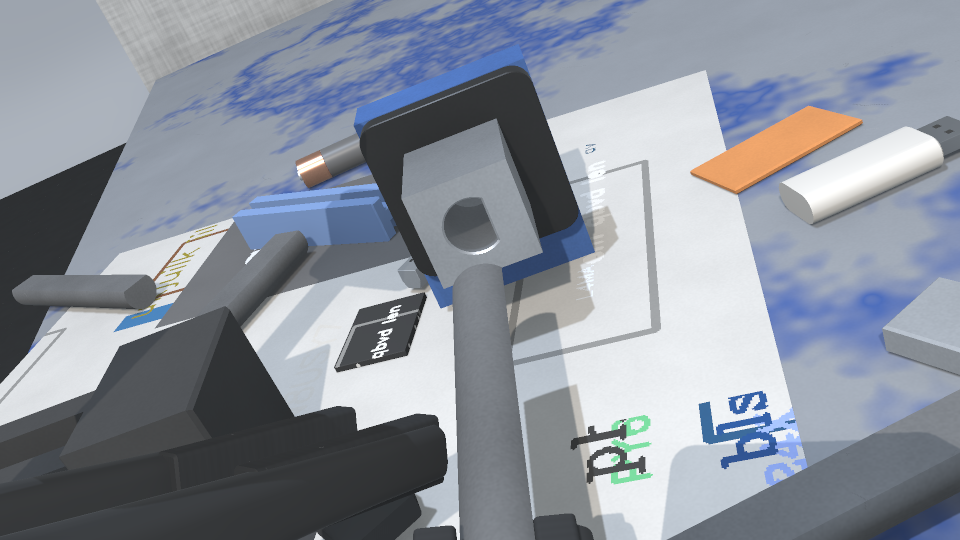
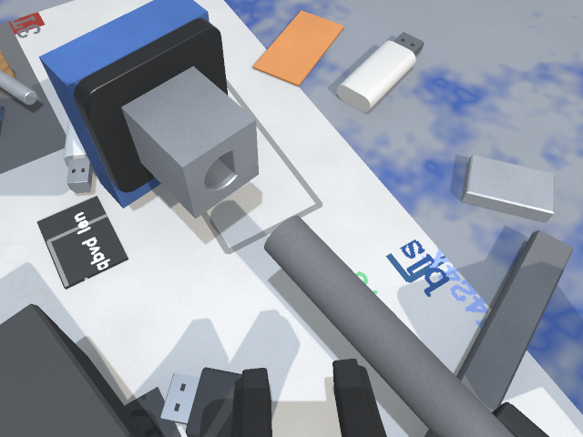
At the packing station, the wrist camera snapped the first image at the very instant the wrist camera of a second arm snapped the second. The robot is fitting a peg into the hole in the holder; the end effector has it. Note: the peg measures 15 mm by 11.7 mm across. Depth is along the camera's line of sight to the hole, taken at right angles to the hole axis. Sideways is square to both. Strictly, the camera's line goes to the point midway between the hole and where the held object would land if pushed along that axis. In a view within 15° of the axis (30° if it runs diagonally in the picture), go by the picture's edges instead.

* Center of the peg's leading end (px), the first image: (484, 291)
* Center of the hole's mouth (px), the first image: (473, 226)
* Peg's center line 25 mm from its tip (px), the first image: (490, 356)
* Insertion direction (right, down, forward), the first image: [-0.06, -0.46, 0.88]
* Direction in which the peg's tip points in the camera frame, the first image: [-0.04, -0.52, 0.86]
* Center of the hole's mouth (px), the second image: (224, 171)
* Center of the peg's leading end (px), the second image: (282, 233)
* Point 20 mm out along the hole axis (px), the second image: (265, 210)
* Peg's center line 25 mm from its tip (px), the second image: (338, 292)
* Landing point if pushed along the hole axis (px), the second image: (225, 178)
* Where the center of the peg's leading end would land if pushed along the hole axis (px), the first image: (478, 238)
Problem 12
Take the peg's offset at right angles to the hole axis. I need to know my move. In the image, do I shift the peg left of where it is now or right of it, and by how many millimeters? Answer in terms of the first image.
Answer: Left of it, 0.8 mm
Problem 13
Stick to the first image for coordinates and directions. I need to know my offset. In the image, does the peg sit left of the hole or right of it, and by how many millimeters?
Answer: Right of it, 0.8 mm
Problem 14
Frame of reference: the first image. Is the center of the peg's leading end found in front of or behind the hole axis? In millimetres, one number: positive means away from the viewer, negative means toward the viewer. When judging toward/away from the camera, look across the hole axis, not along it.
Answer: 3.7
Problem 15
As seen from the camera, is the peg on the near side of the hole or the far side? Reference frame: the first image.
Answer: far
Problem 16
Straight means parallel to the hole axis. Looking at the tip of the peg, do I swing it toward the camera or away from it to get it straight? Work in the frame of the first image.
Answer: Away
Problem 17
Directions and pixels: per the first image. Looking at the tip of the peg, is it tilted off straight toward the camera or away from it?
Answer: Toward
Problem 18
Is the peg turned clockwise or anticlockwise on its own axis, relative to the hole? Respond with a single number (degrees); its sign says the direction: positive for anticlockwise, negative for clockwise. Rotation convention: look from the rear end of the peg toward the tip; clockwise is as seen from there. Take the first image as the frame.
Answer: -17
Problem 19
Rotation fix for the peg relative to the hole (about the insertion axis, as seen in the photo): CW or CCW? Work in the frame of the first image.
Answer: CCW
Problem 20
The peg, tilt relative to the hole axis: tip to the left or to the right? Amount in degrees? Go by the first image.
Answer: 1° right
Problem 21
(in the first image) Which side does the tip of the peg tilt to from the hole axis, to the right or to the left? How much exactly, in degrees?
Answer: 1° right
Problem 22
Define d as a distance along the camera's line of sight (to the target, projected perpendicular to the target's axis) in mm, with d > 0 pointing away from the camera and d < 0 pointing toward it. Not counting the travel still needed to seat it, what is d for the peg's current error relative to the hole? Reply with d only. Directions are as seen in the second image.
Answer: 3.4
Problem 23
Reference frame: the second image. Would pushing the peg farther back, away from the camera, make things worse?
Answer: Yes
